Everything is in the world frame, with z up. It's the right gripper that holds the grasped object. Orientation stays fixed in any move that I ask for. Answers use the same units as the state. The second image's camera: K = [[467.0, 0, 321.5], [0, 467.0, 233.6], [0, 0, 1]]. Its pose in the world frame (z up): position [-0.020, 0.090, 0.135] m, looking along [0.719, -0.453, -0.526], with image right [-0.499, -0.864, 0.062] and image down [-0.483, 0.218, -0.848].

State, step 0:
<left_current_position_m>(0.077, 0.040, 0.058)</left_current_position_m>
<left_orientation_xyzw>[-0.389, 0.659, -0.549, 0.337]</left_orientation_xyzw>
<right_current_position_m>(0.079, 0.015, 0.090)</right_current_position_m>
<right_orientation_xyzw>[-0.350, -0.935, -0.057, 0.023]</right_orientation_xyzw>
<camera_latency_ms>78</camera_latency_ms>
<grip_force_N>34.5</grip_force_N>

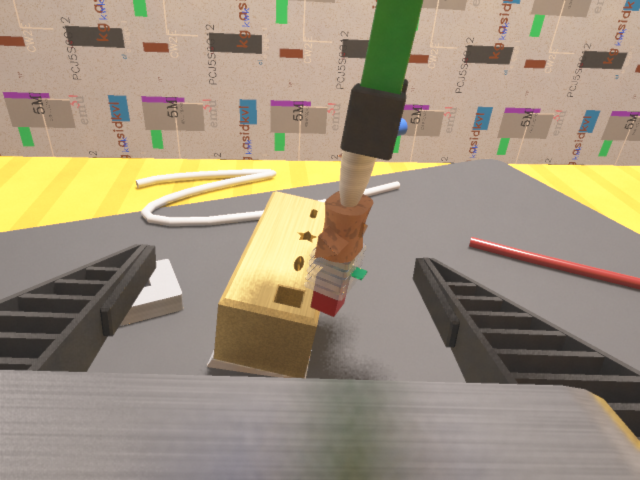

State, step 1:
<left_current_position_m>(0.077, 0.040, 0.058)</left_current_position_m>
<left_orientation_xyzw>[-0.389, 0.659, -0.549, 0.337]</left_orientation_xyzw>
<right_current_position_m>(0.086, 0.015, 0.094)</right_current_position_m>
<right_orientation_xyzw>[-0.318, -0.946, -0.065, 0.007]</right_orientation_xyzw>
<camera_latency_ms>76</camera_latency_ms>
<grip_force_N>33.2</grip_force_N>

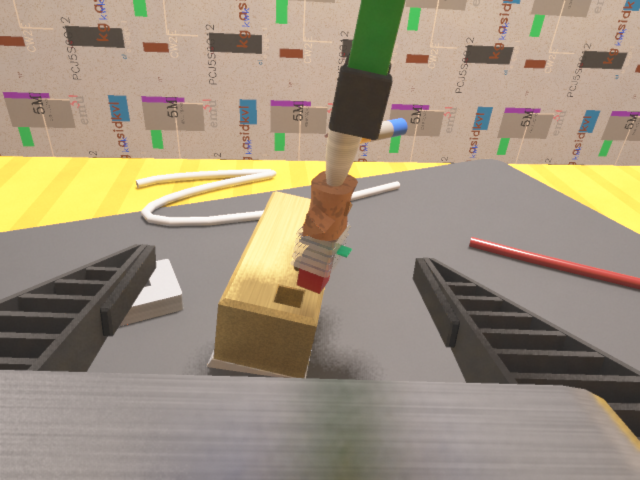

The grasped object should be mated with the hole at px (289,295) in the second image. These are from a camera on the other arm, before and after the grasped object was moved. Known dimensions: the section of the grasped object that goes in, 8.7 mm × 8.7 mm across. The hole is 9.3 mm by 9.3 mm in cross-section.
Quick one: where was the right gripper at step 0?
(0.079, 0.015, 0.090)
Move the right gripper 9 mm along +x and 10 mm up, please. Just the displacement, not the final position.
(0.009, 0.000, 0.010)
